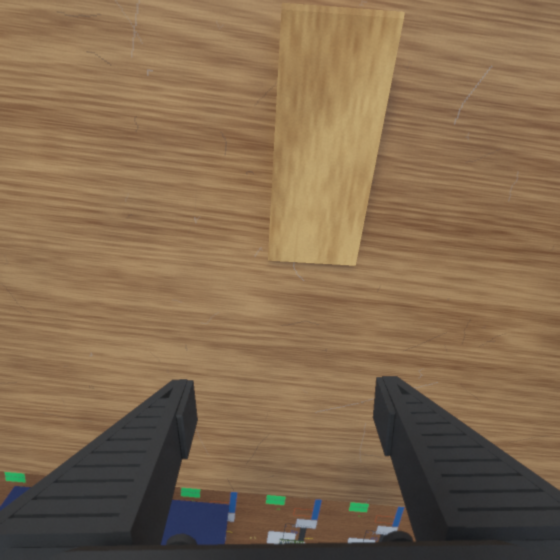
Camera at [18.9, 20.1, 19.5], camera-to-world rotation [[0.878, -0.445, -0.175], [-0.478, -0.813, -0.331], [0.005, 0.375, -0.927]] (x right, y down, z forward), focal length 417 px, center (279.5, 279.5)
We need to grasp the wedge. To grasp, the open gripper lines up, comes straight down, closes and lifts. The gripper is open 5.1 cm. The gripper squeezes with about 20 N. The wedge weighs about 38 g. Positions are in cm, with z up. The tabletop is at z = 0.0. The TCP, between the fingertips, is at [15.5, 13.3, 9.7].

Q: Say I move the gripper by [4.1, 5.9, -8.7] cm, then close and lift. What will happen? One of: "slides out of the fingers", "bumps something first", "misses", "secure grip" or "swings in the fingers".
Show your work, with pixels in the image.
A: Open fingertips: [238, 124] and [361, 122]
Their height above the table: 1.0 cm
Way in: a finger hits the wedge at [382, 103].
Answer: bumps something first
